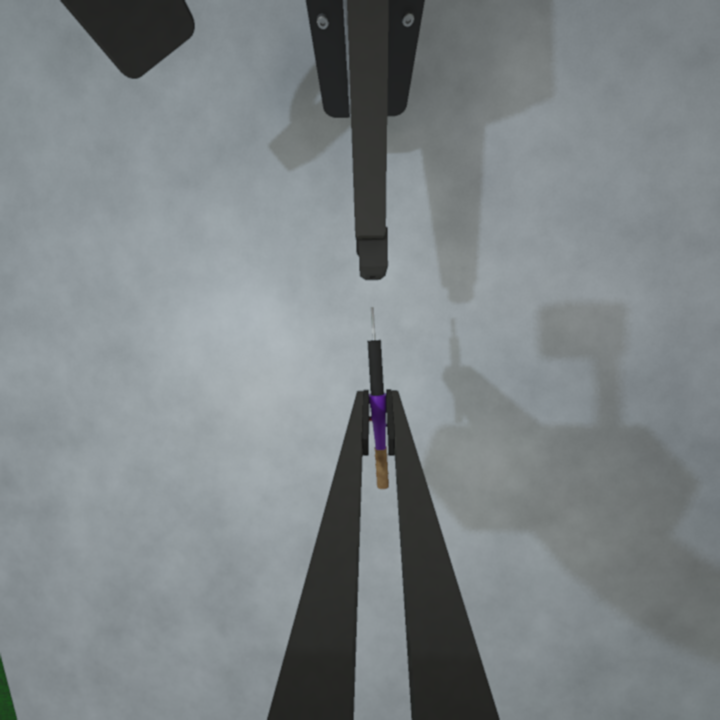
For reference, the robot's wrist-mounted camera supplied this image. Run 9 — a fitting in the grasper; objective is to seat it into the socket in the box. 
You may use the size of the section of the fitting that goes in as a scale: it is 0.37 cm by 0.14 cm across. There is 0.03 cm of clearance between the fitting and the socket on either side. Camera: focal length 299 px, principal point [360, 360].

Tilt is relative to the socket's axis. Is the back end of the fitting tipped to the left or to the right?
right
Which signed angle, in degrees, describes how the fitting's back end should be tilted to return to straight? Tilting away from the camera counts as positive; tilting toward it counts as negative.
-3°
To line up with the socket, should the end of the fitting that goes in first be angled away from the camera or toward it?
away
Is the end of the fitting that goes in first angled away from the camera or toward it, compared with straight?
toward
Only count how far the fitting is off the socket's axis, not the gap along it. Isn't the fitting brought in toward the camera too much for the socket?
No
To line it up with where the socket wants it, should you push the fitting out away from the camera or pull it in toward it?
Pull in
